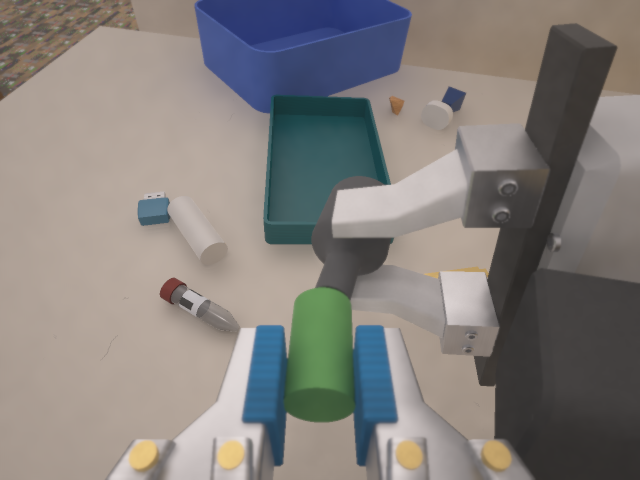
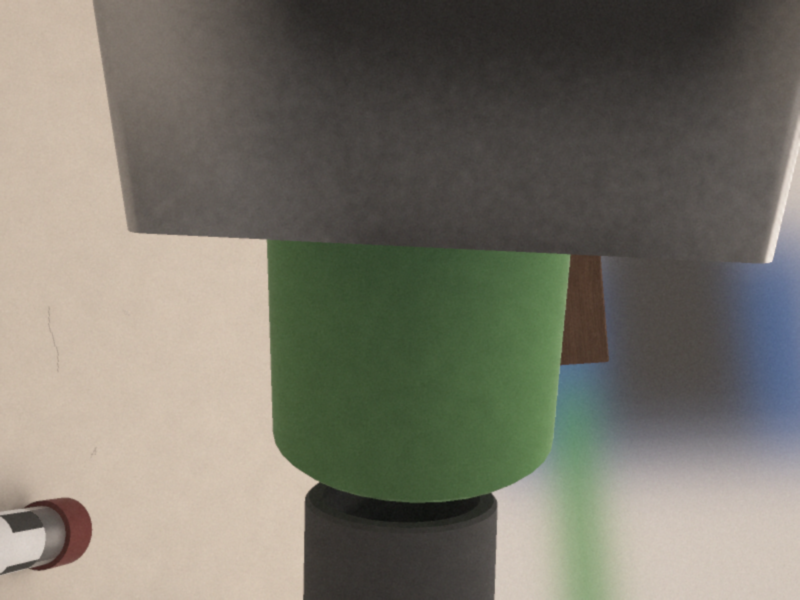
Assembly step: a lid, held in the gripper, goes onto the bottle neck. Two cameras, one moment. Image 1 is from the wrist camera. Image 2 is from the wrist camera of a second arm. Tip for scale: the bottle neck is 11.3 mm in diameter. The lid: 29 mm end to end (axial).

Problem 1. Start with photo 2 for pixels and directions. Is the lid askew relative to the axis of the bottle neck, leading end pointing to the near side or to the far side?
Far side

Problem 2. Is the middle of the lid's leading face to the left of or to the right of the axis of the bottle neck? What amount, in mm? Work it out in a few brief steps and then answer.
Leading end at [412, 428], bottle neck at [401, 494]
Gap along the axis ≈ 3.6 mm
Pushed straight on, it lands at [411, 486]
Its miss has a component of 9.6 px right
Scale that way ≈ 16.65 px/mm
Offset = 9.6 / 16.65 = 0.6 mm
So: Right, 0.6 mm

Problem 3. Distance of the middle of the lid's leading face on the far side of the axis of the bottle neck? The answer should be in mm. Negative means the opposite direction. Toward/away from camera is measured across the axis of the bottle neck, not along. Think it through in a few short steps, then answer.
Photo 2: leading end at [412, 428], bottle neck at [401, 494]
Photo 1: leading end at [322, 306], bottle neck at [330, 299]
Let g be the gap along the axis, d the offset away from photo 2's camera, and s the offset to the right in photo 2
s ≈ 0.6 mm
In photo 2 it looks 3.9 mm out along the axis: 0.95 g + 0.31 d = 3.9
In photo 1 it looks -1.6 mm across the axis (right is positive): -0.96 d - 0.27 s = -1.6
Solving: g = 3.6 mm, d = 1.5 mm
So: 1.5
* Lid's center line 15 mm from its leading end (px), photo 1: [320, 351]
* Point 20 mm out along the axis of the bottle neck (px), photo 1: [311, 357]
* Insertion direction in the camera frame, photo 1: [0.27, -0.64, 0.72]
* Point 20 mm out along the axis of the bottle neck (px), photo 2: [409, 152]
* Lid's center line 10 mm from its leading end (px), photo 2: [417, 269]
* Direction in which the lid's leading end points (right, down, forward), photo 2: [-0.02, 0.95, 0.31]
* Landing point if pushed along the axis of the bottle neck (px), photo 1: [325, 297]

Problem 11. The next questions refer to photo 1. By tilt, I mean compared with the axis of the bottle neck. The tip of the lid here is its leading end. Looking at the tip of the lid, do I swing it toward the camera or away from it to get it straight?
Toward

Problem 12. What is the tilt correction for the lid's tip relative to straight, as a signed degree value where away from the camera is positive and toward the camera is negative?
-4°
